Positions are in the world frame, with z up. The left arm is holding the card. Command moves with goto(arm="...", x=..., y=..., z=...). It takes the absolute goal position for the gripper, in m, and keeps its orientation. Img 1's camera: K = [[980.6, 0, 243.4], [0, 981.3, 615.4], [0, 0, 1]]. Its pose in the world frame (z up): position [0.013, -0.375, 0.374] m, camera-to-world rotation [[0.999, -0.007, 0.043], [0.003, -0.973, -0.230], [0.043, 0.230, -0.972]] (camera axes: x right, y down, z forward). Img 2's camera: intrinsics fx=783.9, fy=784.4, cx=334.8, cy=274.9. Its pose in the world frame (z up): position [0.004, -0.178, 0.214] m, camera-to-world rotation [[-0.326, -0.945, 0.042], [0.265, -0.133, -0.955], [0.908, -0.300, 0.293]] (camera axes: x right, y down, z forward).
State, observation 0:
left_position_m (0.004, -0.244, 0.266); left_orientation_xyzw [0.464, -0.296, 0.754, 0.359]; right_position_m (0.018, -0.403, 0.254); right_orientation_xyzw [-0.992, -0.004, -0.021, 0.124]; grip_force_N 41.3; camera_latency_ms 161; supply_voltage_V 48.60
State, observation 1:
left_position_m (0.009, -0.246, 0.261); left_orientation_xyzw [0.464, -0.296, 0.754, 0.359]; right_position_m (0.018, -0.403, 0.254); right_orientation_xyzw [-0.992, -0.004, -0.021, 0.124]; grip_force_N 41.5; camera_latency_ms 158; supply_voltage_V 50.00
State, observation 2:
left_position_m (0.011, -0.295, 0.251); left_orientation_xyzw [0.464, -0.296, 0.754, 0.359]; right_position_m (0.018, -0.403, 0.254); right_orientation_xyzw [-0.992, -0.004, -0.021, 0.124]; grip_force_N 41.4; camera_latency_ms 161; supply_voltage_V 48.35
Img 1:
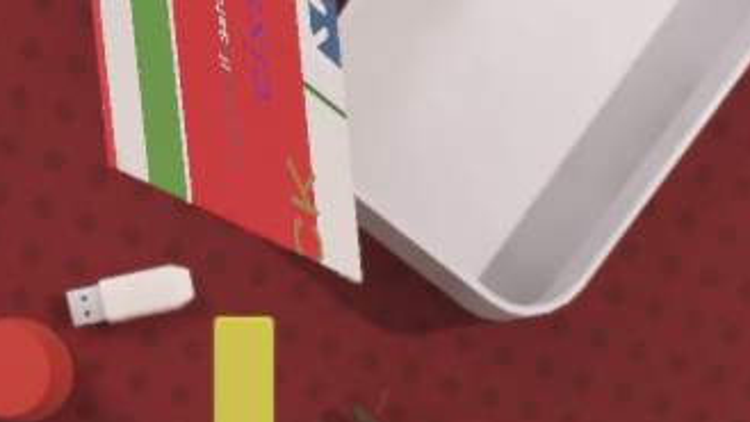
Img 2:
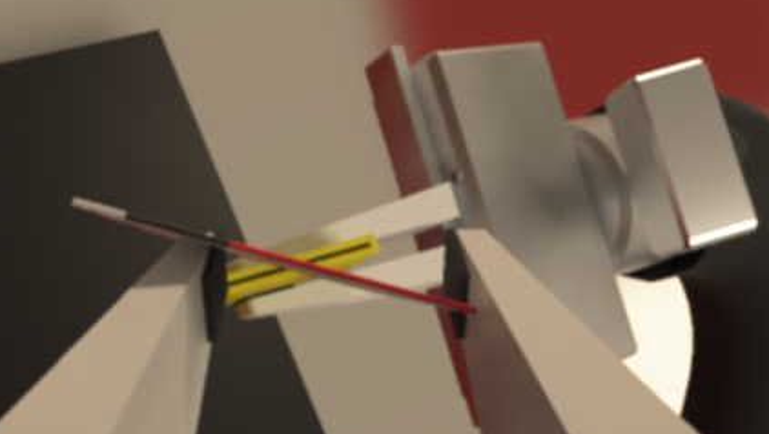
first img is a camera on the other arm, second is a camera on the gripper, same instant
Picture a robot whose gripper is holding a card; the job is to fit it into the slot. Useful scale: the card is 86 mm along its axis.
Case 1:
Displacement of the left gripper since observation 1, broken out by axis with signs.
(0.002, -0.049, -0.010)
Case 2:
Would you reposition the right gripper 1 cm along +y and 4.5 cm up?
goto(arm="right", x=0.018, y=-0.393, z=0.299)
